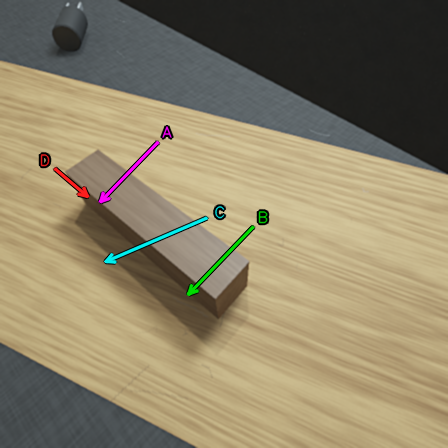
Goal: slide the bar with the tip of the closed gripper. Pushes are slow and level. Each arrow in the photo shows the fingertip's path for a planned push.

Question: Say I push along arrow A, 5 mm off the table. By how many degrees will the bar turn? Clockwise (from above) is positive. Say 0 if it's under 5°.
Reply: -21
